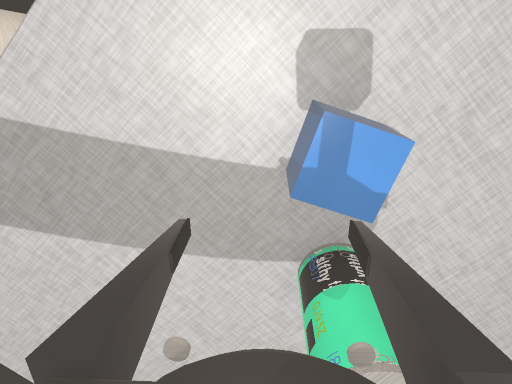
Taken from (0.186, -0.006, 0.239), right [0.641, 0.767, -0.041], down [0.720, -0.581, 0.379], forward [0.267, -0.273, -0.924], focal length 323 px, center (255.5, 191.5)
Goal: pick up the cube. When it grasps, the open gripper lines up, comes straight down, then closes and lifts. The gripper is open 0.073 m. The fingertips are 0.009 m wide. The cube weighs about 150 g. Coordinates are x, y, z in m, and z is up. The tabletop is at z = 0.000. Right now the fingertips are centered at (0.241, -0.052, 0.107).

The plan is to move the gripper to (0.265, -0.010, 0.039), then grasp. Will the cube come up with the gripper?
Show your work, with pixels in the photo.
Open fingertips: (286, 165) and (401, 165)
Their height above the table: 0.039 m
Way in: clear.
The fingers overlap it by 0.016 m from their tips.
Width at the pads: 0.060 m
Once gripped, the pads press on it about 20° from head-on.
Weight: about 150 g
Center of mass: (340, 157), 0.002 m horizontally from the middle of where it's gripped
The pads can hold that.
Answer: Yes.
